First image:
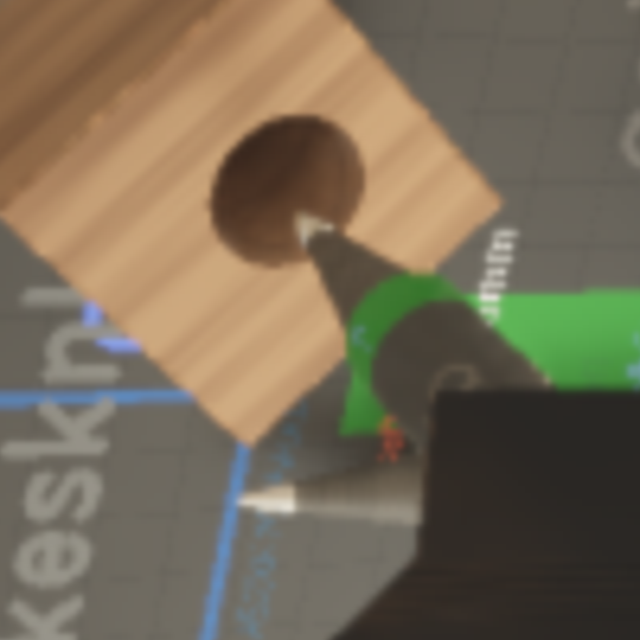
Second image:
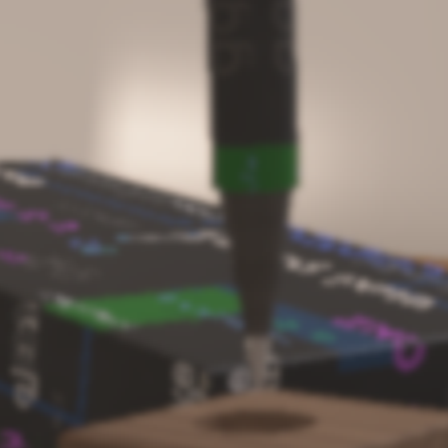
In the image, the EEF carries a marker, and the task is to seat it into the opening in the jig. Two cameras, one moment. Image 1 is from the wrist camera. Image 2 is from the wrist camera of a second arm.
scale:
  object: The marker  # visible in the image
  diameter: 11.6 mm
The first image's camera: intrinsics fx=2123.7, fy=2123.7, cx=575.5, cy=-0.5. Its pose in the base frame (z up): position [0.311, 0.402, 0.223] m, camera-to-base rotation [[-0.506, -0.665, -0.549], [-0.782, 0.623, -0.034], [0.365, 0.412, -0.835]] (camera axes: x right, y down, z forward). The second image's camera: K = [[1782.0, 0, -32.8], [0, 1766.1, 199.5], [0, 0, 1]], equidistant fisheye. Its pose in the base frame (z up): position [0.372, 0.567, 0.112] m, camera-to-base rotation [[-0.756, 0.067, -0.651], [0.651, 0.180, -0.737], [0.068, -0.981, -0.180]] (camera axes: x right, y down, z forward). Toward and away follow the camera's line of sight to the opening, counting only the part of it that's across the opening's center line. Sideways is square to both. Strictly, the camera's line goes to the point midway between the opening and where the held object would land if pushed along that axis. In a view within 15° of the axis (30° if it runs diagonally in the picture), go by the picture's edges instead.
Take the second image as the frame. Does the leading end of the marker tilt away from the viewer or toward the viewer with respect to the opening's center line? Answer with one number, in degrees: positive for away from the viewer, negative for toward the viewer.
0
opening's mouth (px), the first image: (288, 191)
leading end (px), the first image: (299, 217)
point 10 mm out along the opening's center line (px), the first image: (327, 231)
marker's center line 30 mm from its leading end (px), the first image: (427, 355)
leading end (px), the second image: (259, 384)
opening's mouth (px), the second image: (254, 421)
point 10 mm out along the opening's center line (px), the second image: (253, 346)
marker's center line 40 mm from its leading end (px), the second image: (252, 75)
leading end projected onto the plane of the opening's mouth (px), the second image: (259, 422)
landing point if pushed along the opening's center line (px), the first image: (279, 197)

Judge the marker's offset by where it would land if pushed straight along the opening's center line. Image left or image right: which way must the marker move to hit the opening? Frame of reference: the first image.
Image right
